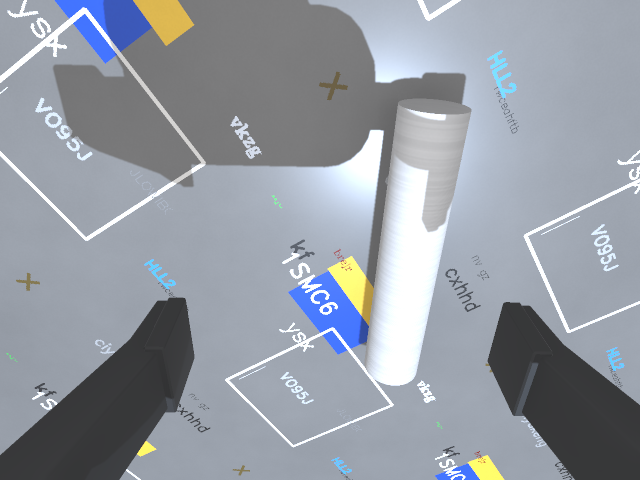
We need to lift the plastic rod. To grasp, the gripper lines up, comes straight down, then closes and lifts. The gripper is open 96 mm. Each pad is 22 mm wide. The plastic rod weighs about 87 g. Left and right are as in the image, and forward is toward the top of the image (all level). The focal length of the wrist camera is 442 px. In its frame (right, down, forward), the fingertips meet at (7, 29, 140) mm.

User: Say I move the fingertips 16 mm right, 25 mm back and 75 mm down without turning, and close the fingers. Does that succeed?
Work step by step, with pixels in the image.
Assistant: Open fingertips: (268, 267) and (463, 270)
Their height above the table: 16 mm
Way in: clear.
The fingers overlap it by 14 mm from their tips.
Width at the pads: 28 mm
Once gripped, the pads press on it about 5° from head-on.
Weight: about 87 g
Center of mass: (408, 256), 7 mm horizontally from the middle of where it's gripped
The pads can hold that.
Answer: Yes.
